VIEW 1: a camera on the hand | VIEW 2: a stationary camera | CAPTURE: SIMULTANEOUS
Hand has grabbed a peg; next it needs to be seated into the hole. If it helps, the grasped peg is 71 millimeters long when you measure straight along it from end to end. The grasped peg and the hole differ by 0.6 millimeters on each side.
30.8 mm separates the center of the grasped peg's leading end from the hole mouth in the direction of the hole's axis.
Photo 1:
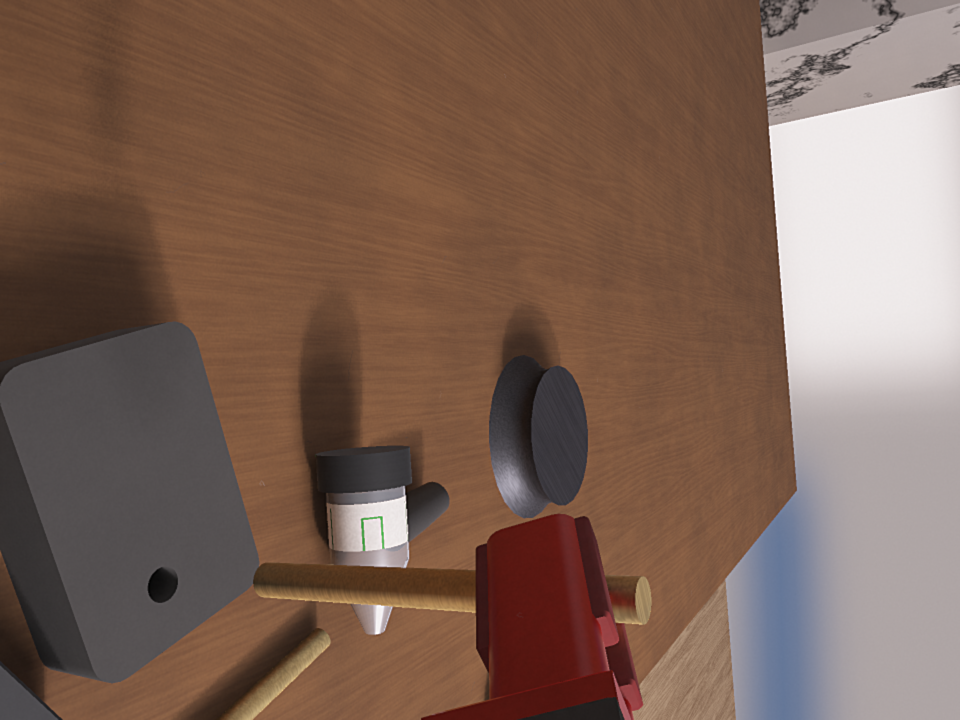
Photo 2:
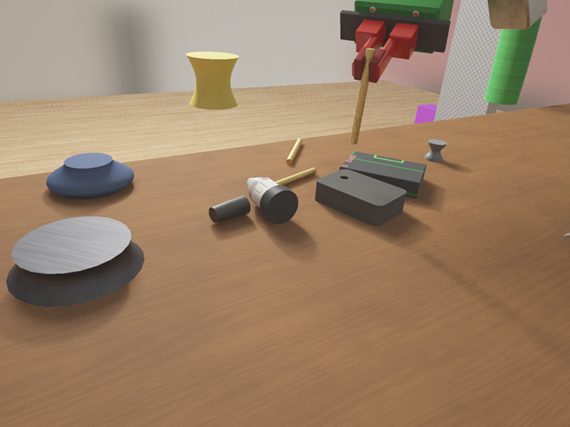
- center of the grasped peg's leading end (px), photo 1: [266, 579]
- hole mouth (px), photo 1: [163, 584]
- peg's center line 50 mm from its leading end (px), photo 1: [507, 592]
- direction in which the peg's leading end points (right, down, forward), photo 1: [-0.85, 0.11, 0.52]
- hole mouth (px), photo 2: [344, 177]
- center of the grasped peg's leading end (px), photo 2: [353, 143]
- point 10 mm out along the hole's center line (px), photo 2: [345, 166]
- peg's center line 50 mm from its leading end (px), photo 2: [365, 78]
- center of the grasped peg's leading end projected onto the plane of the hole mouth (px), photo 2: [348, 178]
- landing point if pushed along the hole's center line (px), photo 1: [155, 568]

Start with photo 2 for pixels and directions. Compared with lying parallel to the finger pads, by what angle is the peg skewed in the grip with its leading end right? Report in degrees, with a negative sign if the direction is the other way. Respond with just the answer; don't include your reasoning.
-1

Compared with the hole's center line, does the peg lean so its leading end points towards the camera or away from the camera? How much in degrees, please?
away, 1 degree

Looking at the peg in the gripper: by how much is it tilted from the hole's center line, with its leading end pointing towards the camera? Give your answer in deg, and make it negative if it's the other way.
-1

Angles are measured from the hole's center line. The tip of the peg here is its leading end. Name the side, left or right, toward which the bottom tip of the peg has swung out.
left

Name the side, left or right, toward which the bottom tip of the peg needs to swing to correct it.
right

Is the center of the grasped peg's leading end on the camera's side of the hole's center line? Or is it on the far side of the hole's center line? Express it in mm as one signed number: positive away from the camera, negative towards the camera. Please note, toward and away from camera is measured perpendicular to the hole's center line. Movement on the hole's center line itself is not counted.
-1.7

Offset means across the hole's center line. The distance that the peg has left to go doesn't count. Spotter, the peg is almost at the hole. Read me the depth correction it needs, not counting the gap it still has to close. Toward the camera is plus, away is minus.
-1.7 mm
